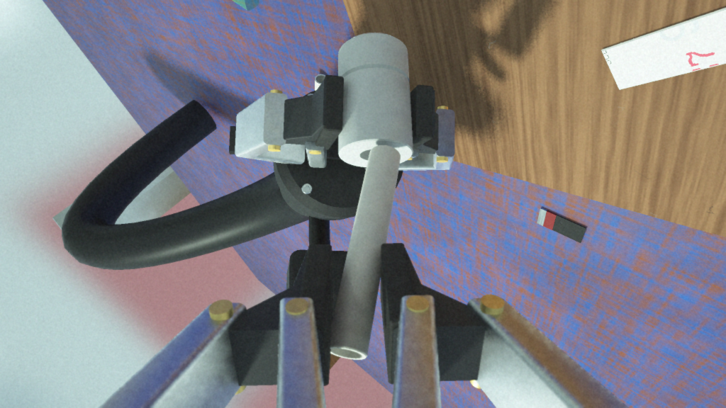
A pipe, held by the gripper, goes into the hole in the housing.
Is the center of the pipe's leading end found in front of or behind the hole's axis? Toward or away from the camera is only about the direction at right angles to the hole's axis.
in front
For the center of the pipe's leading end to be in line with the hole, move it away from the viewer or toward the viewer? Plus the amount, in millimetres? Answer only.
away, 9 mm
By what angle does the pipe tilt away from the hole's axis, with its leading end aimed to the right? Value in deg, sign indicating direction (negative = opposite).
+10
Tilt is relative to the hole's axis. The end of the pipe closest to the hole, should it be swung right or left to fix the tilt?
It should be swung left.
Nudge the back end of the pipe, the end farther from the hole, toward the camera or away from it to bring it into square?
Away from it
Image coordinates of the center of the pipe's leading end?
(385,155)
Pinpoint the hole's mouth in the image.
(375,155)
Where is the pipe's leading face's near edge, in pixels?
(385,145)
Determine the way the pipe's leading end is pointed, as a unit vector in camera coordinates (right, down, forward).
[0.18, -0.82, 0.54]
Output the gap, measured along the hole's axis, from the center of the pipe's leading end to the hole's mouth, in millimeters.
4 mm
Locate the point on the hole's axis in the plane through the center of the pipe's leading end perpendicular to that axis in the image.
(376,165)
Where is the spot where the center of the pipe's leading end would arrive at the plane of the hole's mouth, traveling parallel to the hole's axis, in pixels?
(384,144)
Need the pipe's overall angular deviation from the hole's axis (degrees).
22 degrees
